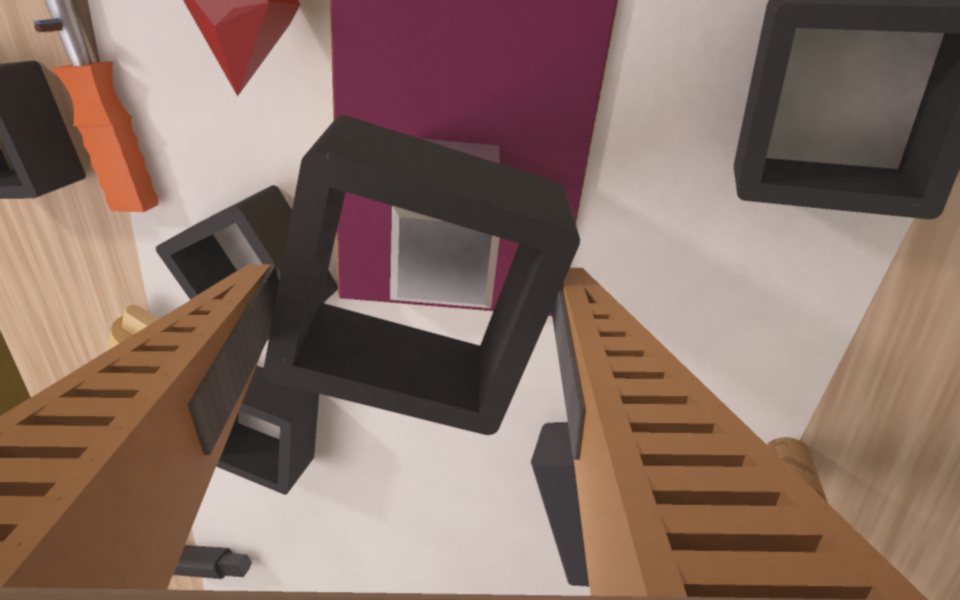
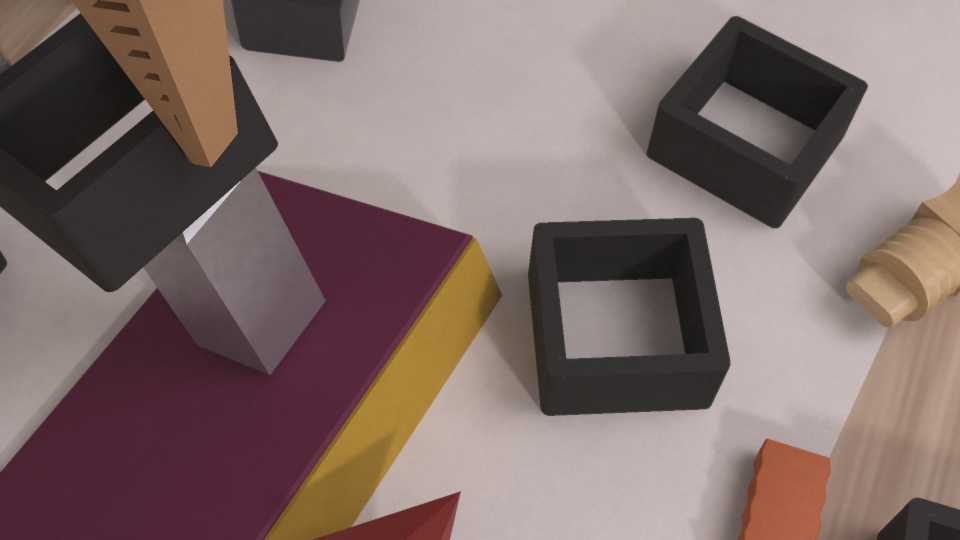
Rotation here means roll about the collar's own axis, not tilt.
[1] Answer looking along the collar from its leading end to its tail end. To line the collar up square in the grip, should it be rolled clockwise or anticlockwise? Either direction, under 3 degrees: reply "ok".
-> Clockwise
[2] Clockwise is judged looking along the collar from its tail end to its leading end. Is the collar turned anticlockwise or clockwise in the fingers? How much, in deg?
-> 17.5 degrees clockwise
